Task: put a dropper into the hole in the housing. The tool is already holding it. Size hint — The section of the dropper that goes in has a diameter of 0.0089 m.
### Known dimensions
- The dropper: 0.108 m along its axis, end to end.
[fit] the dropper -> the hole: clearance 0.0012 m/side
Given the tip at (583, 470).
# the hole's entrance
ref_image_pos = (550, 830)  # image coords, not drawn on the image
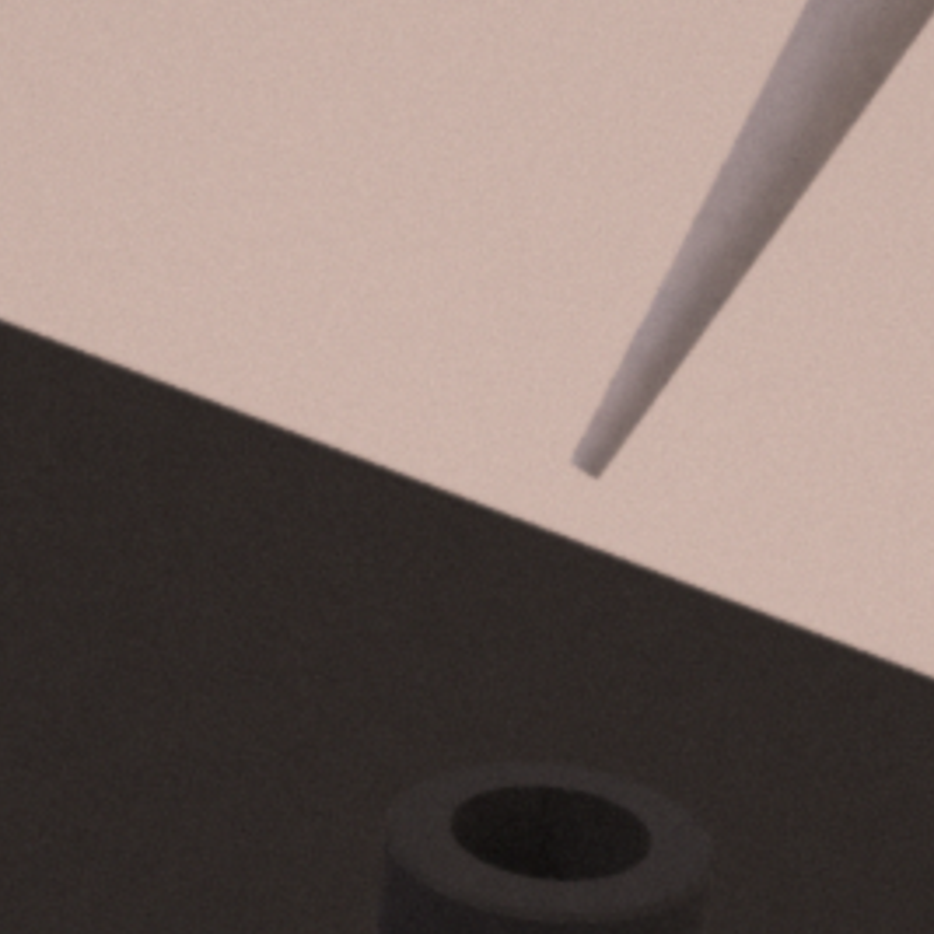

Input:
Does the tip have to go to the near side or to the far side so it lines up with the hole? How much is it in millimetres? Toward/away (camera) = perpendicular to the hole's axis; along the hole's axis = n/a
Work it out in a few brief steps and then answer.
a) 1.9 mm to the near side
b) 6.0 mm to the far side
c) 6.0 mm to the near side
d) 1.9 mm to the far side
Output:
Tip at (583, 470), hole at (550, 830)
Gap along the axis ≈ 20.0 mm
Pushed straight in, it lands at (547, 814)
Its miss has a component of 15.3 px to the far side
Scale that way ≈ 8.16 px/mm
Offset = 15.3 / 8.16 = 1.9 mm
Final answer: a
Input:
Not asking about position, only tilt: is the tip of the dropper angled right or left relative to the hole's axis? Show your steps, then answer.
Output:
Tip at (583, 470)
20 mm back along its center line: (794, 126)
If it were straight, that would be at (626, 65)
The difference has a component of 177.5 px right
At about 20.59 px/mm, that's 177.5 / 20.59 = 8.6 mm
Its rear end leans asin(8.6 / 20) = 25° that way, so its tip points left
Final answer: left
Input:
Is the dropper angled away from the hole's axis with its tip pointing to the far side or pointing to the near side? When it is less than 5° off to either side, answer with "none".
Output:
near side
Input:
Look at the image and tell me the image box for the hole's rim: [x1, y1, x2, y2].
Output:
[449, 785, 651, 880]
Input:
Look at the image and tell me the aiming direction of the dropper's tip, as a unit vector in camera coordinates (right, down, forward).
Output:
[-0.51, 0.84, 0.19]
